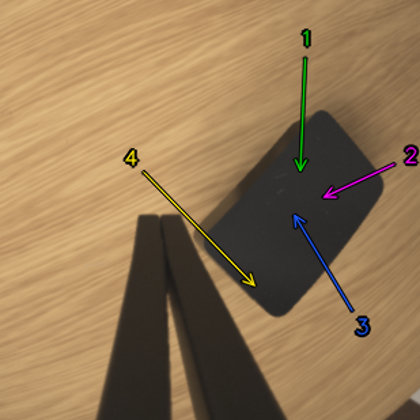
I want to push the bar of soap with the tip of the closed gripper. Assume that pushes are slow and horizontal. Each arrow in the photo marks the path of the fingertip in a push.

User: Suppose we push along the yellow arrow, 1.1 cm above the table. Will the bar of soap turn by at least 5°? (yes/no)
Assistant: yes
